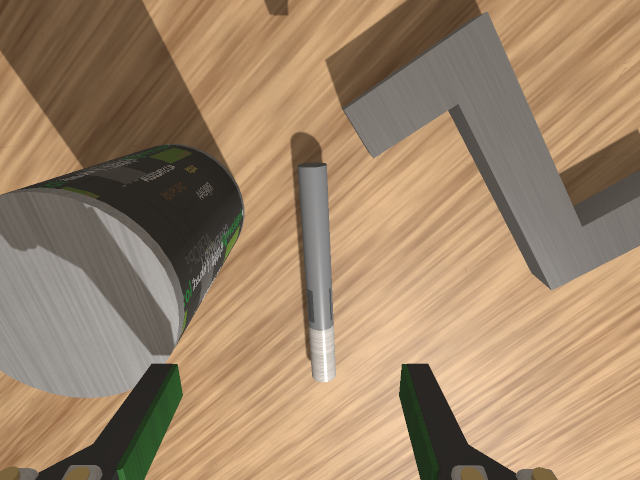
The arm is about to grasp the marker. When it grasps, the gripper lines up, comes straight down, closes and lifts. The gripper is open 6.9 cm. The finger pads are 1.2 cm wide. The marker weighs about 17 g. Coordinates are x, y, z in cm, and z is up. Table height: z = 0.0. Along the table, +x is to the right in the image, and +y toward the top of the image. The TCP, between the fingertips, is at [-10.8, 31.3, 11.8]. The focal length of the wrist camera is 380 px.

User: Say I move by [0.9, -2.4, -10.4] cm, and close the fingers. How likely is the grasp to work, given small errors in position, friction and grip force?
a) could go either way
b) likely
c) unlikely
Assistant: c

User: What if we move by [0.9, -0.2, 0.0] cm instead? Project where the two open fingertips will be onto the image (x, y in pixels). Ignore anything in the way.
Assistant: [209, 384] and [428, 384]

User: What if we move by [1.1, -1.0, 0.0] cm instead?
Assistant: [219, 403] and [432, 403]
